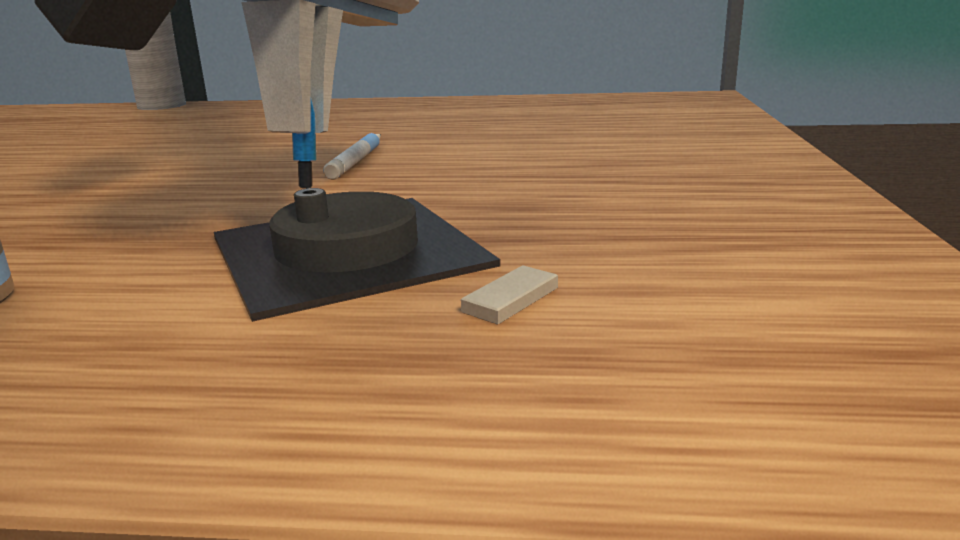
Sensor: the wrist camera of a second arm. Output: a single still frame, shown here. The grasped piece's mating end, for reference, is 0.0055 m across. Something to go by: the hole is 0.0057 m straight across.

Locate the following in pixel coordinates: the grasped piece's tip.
(305, 187)

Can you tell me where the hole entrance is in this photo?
(309, 192)

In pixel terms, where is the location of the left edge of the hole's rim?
(302, 193)

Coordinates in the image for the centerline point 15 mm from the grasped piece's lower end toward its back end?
(304, 149)

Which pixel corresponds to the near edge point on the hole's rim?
(309, 194)

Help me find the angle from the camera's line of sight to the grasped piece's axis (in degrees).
84.1 degrees

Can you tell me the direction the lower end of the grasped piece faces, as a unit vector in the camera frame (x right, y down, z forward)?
[-0.02, 0.98, 0.21]

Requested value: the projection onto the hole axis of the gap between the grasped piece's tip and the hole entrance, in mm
2.8 mm

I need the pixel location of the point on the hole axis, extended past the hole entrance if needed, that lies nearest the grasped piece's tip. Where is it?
(308, 185)

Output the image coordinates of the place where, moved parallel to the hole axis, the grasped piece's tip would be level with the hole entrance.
(306, 194)

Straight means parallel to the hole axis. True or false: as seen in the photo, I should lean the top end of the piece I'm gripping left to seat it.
True

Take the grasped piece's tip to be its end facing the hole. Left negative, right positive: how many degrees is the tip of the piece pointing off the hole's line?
-5.5°
